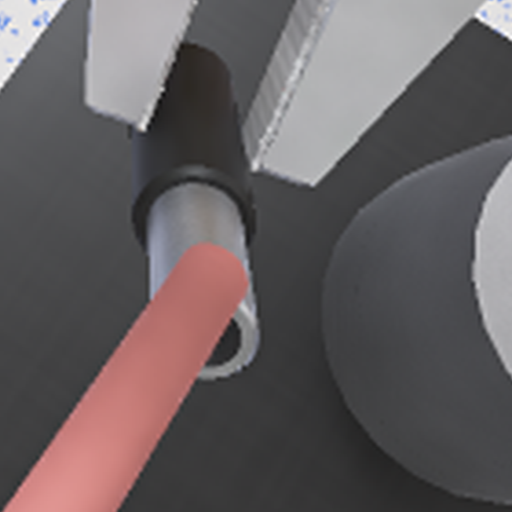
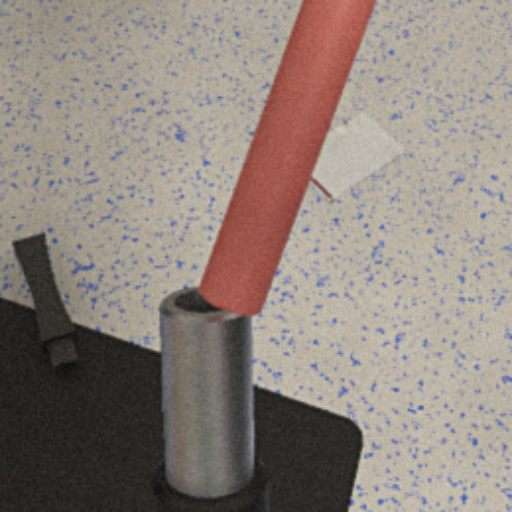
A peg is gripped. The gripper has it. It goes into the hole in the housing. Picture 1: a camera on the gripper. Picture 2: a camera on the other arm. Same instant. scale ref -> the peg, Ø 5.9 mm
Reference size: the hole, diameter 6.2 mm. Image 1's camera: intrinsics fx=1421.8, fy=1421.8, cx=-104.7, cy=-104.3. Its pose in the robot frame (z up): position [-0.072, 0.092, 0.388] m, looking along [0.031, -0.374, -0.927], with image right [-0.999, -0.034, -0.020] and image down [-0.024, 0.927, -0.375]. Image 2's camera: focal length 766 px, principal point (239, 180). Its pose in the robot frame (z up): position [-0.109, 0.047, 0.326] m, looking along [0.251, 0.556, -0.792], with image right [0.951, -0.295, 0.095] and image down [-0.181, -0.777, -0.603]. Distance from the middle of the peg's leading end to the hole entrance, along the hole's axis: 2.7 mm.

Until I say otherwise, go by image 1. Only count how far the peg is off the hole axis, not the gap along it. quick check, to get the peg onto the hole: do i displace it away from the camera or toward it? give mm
away from the camera, 8 mm
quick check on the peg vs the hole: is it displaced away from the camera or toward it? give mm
toward the camera, 8 mm
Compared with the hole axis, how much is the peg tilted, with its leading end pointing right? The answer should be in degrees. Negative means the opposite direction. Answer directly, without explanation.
22
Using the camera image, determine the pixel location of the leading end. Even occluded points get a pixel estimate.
(214, 273)
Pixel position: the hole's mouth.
(205, 337)
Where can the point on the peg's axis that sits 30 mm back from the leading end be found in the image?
(67, 501)
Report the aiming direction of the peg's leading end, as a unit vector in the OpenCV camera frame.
[0.51, -0.28, 0.81]
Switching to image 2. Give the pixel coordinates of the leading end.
(228, 303)
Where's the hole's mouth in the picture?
(205, 300)
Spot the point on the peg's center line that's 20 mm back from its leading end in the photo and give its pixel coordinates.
(307, 86)
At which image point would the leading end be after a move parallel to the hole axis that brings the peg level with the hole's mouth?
(228, 332)
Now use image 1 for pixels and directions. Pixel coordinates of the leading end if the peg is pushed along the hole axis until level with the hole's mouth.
(212, 255)
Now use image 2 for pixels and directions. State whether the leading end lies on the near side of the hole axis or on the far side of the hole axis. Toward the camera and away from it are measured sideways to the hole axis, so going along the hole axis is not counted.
near side
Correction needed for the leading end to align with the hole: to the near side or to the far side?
far side
